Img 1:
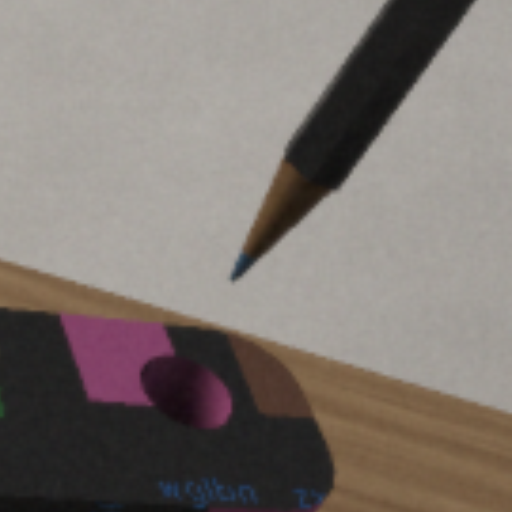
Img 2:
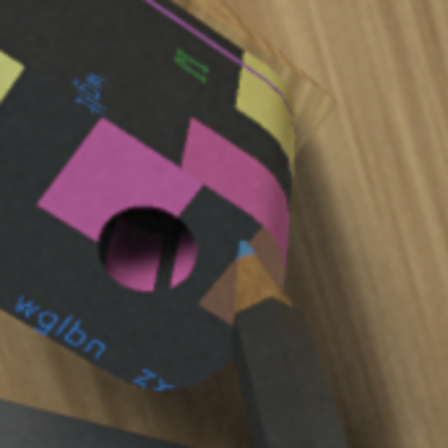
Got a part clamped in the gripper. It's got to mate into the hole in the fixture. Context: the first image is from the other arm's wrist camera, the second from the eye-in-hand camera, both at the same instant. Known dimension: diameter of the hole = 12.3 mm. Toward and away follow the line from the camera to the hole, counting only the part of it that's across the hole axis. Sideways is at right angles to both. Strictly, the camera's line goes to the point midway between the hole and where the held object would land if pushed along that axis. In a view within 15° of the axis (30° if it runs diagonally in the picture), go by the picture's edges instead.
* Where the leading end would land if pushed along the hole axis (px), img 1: (204, 326)

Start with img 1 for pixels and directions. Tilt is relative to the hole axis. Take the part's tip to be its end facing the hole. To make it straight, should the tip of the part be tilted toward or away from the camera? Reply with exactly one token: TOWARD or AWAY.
AWAY

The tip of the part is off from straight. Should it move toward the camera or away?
away
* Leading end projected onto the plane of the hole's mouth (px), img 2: (247, 209)

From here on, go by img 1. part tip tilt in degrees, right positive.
-4.4

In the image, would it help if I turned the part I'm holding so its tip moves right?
Yes
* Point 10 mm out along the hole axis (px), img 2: (137, 292)
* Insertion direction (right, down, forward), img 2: [0.00, -0.51, 0.86]
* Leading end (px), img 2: (243, 243)
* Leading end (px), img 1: (232, 280)
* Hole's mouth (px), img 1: (186, 391)
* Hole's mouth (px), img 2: (146, 248)
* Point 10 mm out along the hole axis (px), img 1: (220, 334)
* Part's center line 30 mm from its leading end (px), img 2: (286, 397)
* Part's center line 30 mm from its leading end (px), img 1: (369, 87)

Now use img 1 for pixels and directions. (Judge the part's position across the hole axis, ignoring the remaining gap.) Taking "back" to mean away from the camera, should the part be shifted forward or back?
forward

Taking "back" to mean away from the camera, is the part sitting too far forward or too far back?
too far back

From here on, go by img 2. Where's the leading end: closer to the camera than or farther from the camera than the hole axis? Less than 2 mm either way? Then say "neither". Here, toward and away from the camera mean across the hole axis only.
Closer

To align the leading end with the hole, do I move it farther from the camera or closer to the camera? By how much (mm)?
Farther, 7.9 mm
